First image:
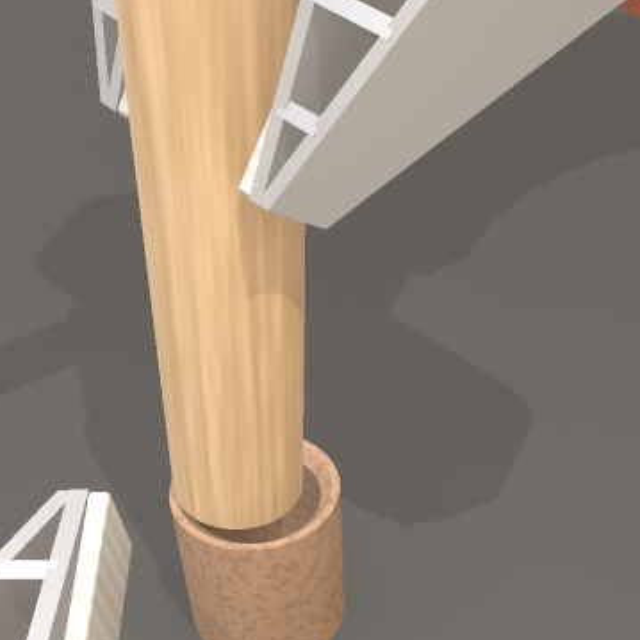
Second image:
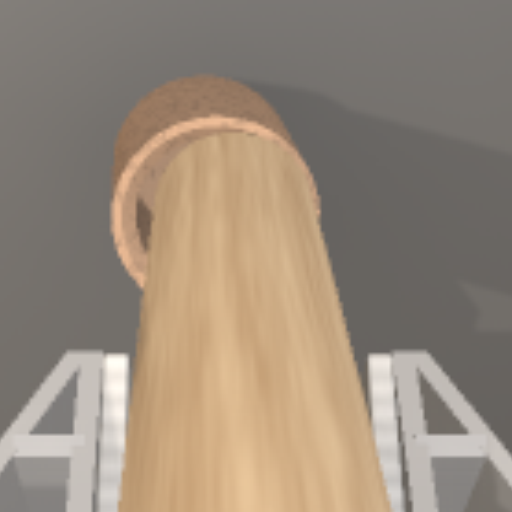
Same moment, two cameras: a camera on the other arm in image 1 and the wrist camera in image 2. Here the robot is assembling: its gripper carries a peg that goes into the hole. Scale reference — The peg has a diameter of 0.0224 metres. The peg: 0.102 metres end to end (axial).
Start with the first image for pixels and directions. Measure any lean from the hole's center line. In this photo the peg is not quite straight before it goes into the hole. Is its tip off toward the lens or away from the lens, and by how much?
Away from the lens, 2°
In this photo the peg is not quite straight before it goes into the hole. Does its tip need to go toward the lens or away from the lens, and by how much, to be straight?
Toward the lens, 2°
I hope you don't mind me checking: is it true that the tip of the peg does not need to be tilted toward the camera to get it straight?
No
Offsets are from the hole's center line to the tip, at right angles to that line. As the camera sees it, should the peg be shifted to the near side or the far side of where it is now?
the near side
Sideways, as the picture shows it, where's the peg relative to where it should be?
Too far left
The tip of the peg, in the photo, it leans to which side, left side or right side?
left
